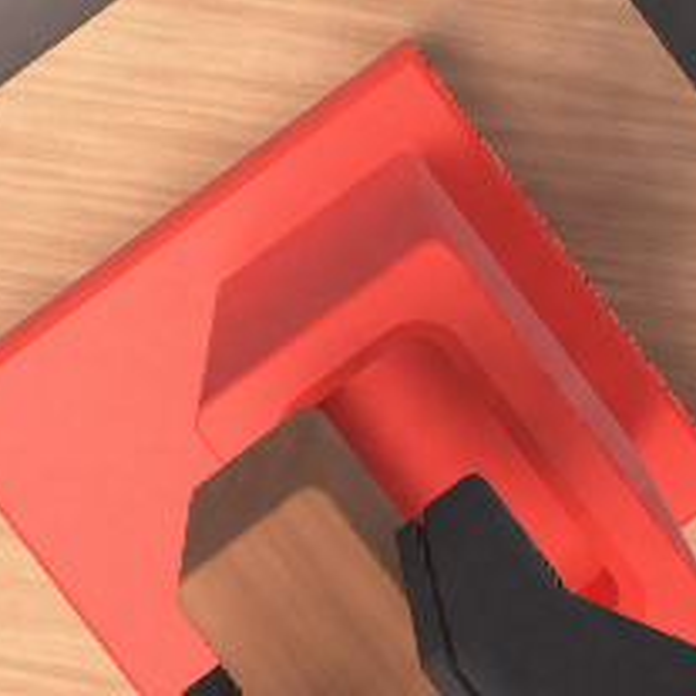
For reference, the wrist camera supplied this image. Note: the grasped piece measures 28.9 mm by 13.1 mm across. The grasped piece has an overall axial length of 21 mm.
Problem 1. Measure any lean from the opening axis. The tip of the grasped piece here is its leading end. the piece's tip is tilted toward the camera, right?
no
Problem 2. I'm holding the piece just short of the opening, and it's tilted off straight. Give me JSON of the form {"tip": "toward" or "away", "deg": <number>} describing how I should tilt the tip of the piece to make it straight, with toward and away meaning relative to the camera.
{"tip": "toward", "deg": 2}
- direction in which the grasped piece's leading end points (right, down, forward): [-0.01, 0.00, 1.00]
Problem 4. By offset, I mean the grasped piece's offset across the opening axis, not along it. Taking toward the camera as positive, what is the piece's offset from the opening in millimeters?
2.0 mm
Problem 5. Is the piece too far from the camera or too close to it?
Too close to the camera, by 2.0 mm.
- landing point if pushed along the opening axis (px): [350, 517]
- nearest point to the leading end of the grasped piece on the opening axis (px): [479, 596]
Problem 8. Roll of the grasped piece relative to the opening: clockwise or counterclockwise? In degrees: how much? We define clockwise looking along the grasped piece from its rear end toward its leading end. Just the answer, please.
counterclockwise, 1 degree
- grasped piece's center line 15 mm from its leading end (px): [365, 669]
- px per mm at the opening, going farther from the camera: 11.2
